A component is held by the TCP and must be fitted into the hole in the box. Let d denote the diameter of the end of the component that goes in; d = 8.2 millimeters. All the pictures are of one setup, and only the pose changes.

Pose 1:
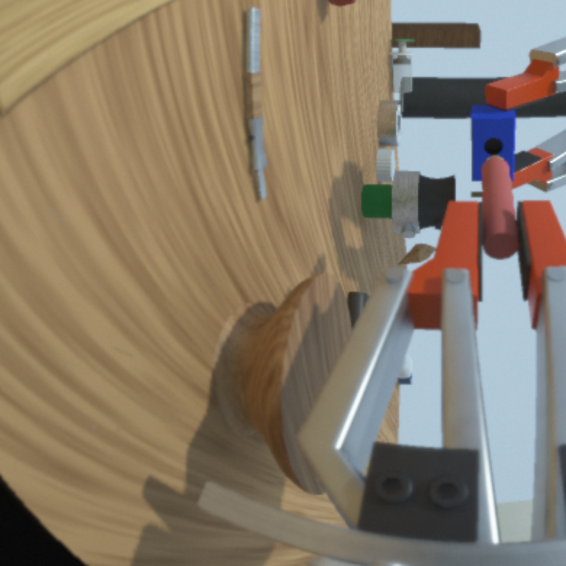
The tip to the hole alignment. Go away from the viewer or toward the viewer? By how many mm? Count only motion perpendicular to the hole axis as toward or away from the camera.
0.0 mm

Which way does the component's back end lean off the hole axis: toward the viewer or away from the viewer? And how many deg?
0.0°
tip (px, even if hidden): (494,163)
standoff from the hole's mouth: 17.8 mm

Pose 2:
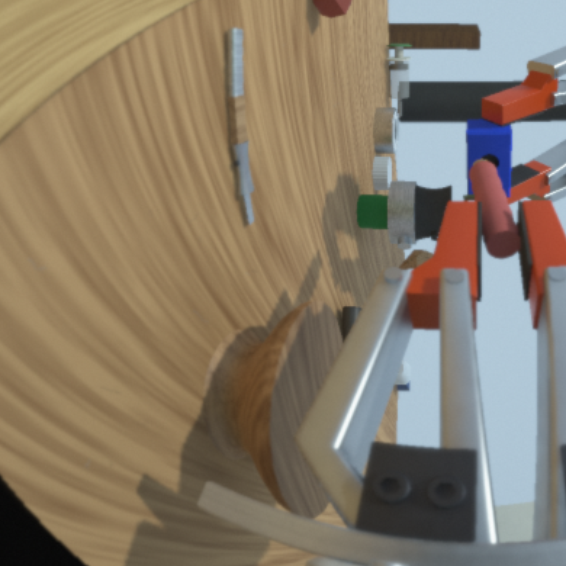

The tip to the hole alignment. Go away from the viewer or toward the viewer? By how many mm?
away, 3.4 mm

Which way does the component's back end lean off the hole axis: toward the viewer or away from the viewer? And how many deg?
toward, 2.0°
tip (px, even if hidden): (481,167)
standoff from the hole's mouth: 10.4 mm

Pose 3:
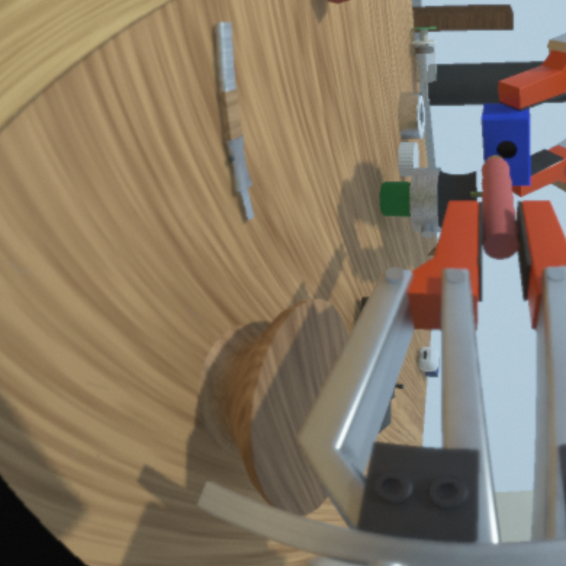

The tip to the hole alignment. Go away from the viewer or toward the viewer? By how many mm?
toward, 5.1 mm

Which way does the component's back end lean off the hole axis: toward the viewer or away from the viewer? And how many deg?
toward, 3.3°
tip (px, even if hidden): (494,163)
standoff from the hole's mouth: 3.9 mm

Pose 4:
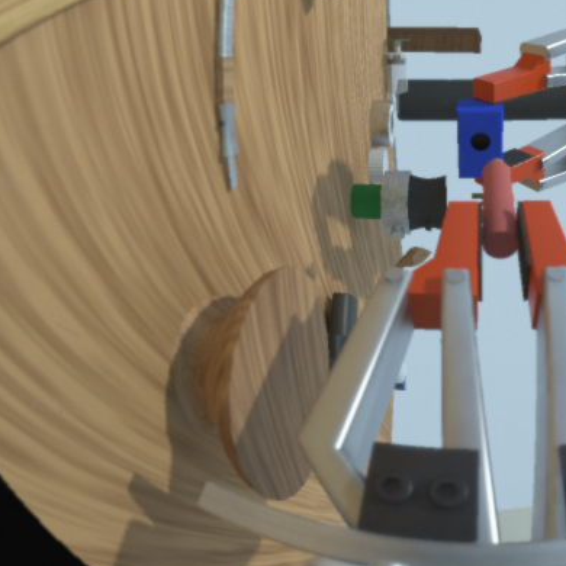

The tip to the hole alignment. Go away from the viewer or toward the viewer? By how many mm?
toward, 7.2 mm

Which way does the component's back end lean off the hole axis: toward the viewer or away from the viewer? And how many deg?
toward, 1.1°
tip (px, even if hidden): (496,166)
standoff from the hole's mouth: 11.7 mm

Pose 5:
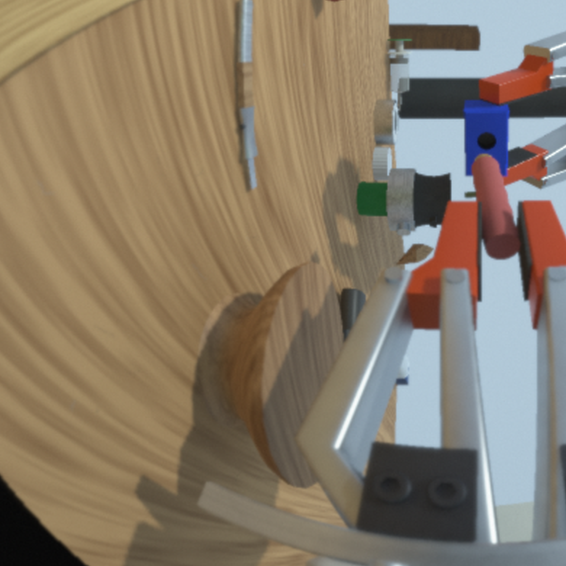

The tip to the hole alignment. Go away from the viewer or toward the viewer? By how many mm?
toward, 1.7 mm

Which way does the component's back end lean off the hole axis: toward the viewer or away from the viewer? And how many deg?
away, 2.0°
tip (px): (483,161)
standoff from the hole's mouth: 18.4 mm

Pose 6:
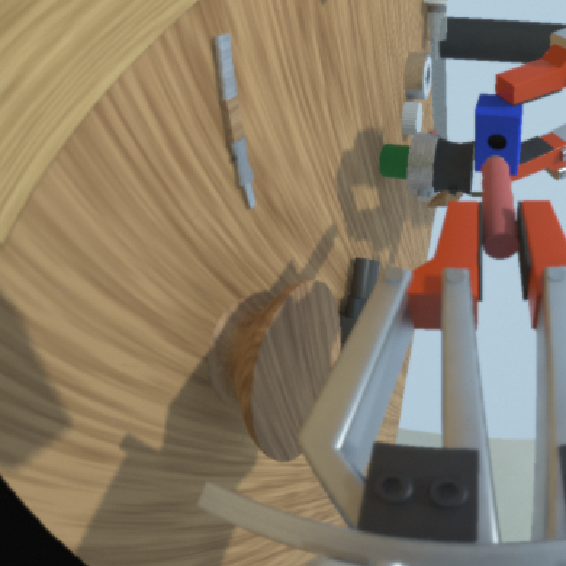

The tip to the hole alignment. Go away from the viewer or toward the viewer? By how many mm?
toward, 2.9 mm

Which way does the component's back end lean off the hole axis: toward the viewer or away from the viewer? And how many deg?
toward, 12.9°
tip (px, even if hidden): (494,163)
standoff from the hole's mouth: 11.9 mm

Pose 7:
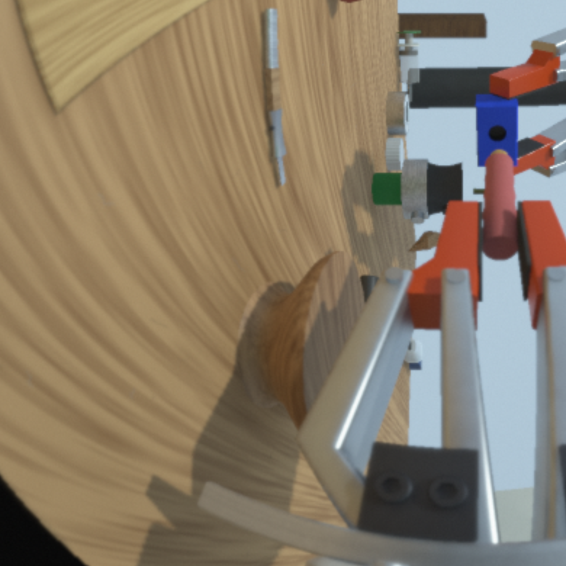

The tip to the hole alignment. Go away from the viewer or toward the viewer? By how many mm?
away, 1.7 mm

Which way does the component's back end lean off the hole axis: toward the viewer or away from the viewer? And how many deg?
away, 2.3°
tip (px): (499,157)
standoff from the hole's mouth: 29.2 mm
